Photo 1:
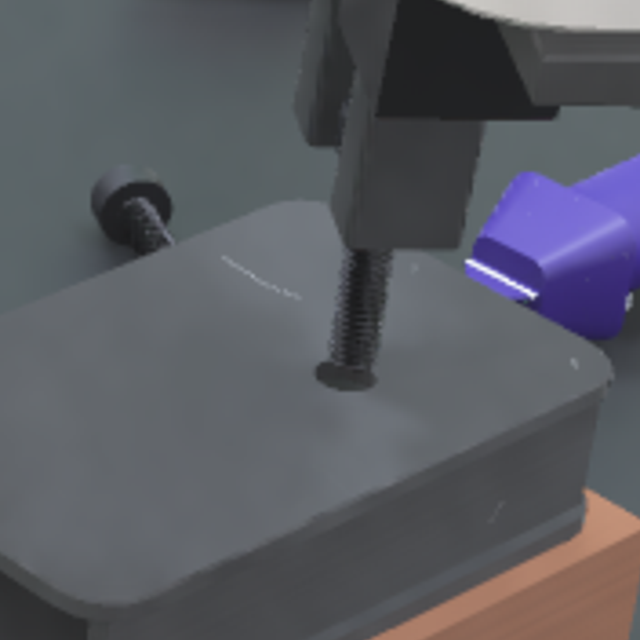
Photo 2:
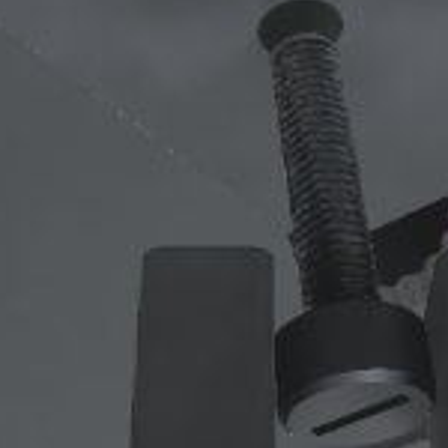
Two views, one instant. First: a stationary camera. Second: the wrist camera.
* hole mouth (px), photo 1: (345, 375)
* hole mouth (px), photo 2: (300, 29)
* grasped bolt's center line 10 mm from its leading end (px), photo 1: (363, 286)
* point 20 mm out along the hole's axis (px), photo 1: (367, 230)
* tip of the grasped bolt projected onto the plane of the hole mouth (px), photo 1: (349, 375)
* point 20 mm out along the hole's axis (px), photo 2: (330, 221)
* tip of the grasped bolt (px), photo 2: (303, 54)
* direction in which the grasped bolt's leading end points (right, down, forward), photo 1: [-0.04, 0.89, 0.46]
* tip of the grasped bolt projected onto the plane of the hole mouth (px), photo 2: (300, 34)
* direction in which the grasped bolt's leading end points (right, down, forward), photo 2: [-0.10, -0.82, 0.57]
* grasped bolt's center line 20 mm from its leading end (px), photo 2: (334, 250)
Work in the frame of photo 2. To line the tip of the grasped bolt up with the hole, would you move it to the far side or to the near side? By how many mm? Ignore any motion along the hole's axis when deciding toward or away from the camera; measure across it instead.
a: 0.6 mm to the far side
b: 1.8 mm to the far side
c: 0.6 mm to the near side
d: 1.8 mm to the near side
c
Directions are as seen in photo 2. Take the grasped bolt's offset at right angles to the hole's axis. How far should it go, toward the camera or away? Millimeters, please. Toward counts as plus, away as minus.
+0.6 mm
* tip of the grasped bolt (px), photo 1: (352, 358)
